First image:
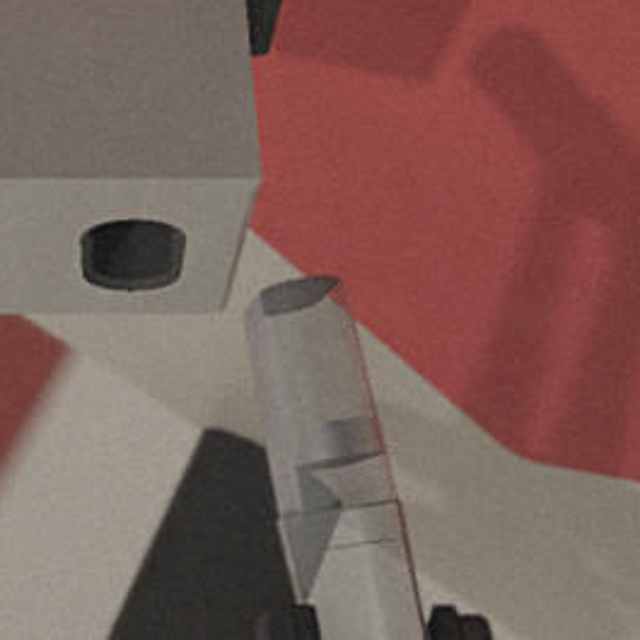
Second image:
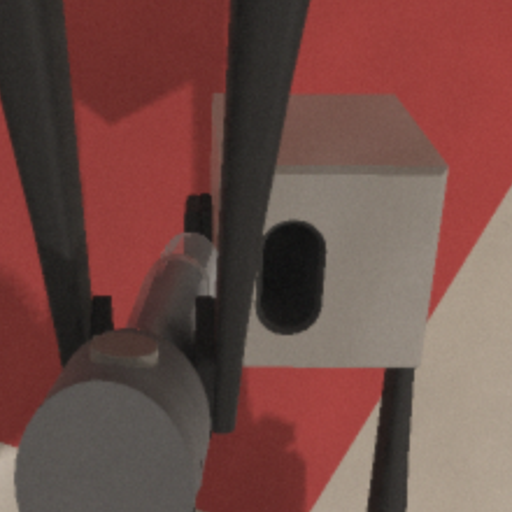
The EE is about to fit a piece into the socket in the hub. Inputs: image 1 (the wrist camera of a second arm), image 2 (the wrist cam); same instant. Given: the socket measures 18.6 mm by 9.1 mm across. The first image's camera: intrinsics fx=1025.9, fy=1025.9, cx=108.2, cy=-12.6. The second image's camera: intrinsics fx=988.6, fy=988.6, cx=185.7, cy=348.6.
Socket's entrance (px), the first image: (132, 258)
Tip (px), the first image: (290, 297)
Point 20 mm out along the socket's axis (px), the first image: (135, 458)
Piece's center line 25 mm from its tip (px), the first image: (349, 567)
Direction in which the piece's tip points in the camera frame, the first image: [-0.14, -0.86, 0.49]
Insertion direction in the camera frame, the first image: [0.00, -0.81, 0.59]
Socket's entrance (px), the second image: (290, 279)
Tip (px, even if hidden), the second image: (188, 286)
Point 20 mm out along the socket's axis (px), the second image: (303, 336)
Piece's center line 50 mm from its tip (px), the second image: (130, 423)
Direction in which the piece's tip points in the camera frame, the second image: [0.13, -0.37, 0.92]
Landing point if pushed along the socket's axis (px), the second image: (188, 275)
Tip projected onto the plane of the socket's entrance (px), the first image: (286, 259)
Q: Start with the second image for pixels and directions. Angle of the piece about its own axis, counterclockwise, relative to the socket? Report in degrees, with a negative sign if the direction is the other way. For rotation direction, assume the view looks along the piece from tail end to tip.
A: -3
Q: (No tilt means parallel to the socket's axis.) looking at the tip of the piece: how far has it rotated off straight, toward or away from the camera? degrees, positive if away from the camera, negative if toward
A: +8°
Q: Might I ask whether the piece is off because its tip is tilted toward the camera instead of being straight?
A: No
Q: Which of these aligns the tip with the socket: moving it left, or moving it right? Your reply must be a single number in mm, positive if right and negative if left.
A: 16.3
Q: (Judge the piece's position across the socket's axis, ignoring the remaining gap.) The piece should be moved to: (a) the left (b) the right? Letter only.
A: b
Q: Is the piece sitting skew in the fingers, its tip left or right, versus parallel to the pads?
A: Right
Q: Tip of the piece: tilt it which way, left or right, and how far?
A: 7° to the left
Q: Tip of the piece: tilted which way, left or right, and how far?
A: 7° to the right
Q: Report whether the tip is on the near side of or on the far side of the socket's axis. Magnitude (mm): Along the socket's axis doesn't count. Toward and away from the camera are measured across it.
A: Near side, 2.8 mm
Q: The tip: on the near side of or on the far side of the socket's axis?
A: Near side
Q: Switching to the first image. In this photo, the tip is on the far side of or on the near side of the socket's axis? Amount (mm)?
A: Far side, 2.1 mm
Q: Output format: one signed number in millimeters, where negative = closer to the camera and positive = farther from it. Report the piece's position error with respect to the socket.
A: 2.1
